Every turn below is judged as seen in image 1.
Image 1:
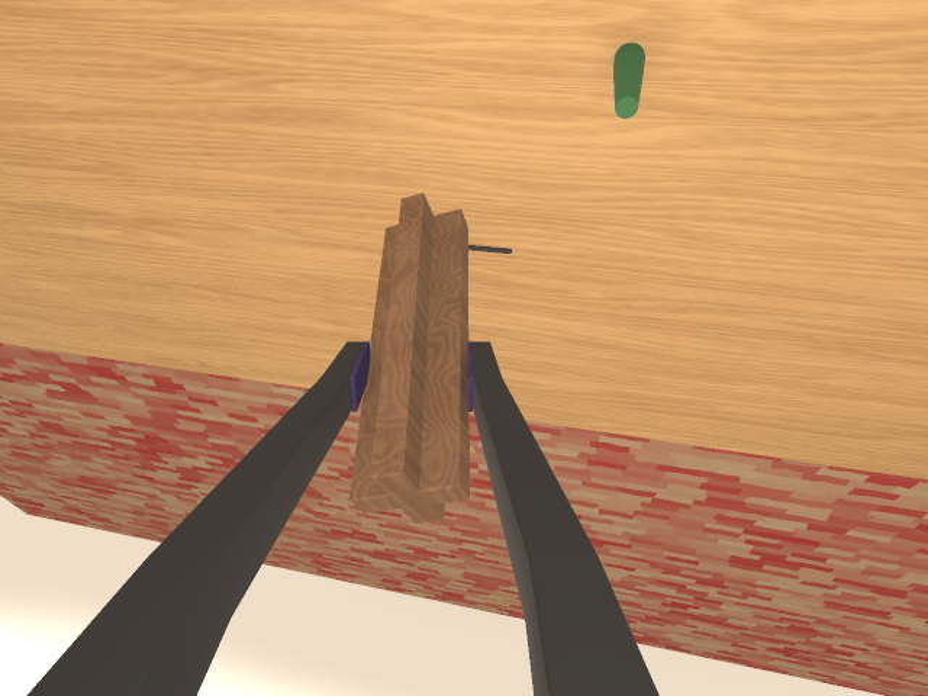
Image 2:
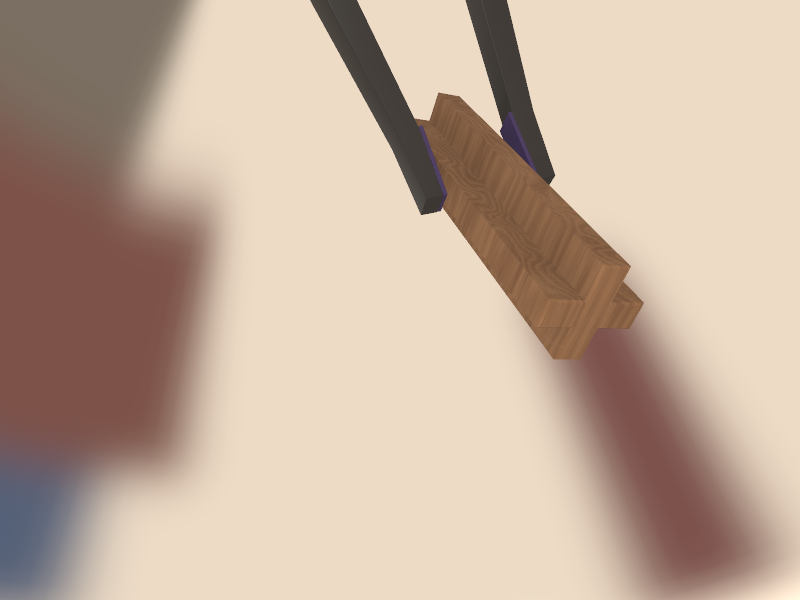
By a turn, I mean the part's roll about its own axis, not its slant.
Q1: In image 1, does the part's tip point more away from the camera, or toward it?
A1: away
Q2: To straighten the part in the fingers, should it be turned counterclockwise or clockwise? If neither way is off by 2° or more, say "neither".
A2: clockwise
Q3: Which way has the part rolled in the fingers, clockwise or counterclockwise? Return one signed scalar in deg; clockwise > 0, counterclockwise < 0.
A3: -17
